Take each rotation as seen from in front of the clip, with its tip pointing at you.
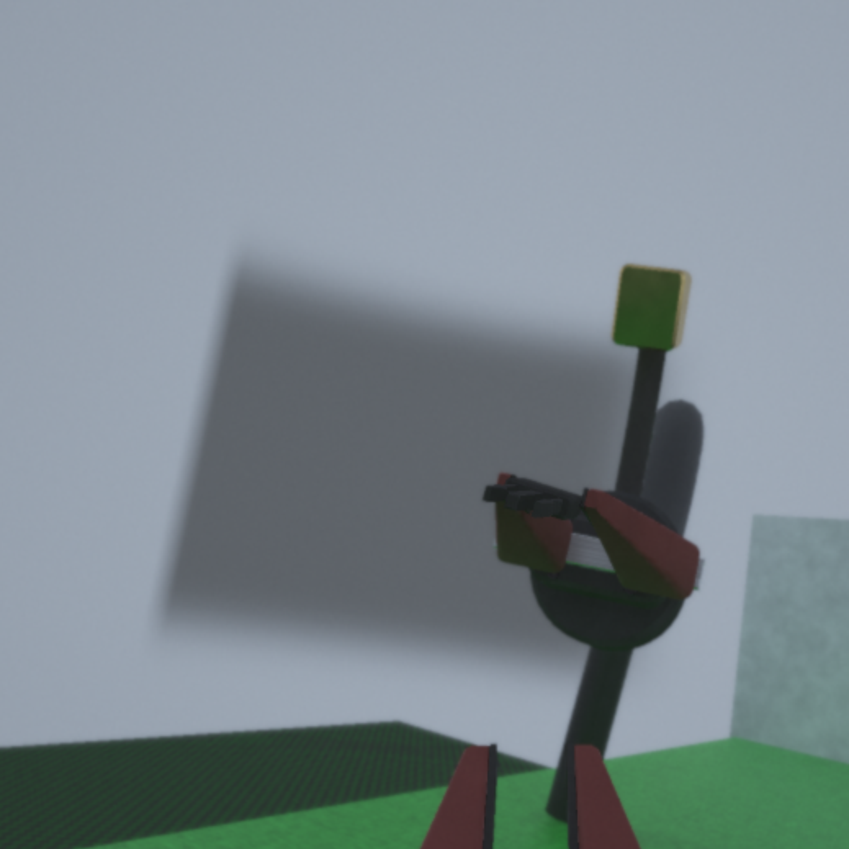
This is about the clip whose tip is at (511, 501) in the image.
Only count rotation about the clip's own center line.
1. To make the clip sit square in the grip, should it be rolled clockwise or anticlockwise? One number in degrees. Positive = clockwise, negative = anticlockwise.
-7
